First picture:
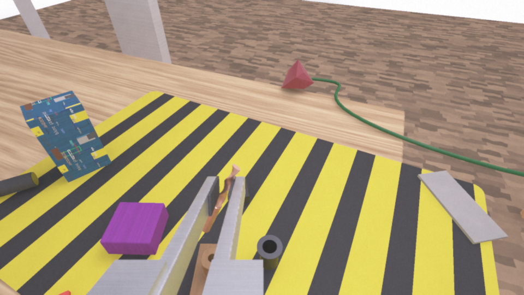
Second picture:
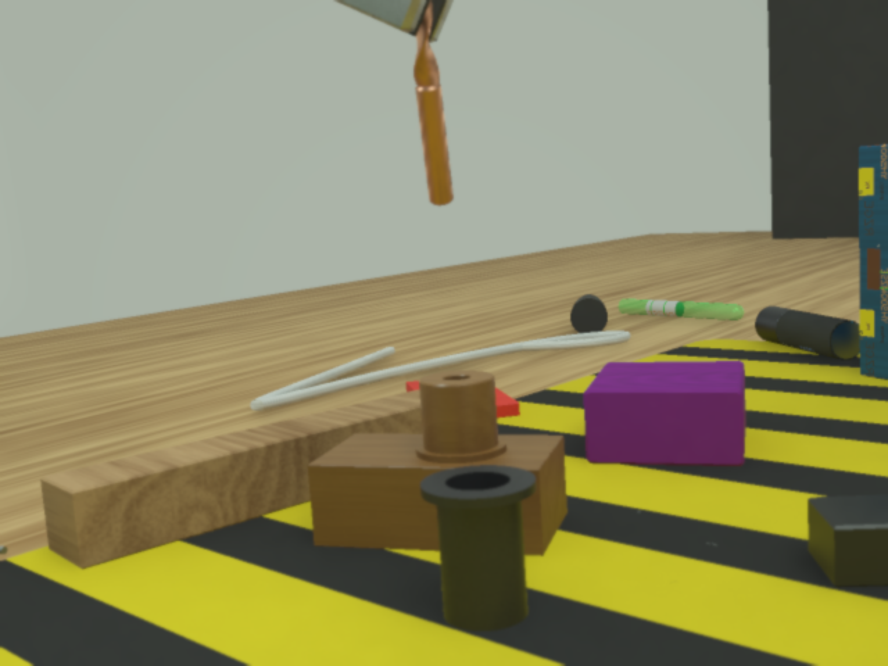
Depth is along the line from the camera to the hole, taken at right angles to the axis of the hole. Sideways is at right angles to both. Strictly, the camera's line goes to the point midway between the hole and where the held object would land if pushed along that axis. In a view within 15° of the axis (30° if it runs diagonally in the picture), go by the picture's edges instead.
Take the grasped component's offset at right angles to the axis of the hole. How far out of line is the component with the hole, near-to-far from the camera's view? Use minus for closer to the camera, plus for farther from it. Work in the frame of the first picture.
-1 mm
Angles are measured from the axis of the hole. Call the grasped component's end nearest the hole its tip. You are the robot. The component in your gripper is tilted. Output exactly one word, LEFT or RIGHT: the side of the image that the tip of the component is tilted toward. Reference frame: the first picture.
LEFT
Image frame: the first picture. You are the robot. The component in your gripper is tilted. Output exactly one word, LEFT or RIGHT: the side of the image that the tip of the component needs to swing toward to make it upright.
RIGHT
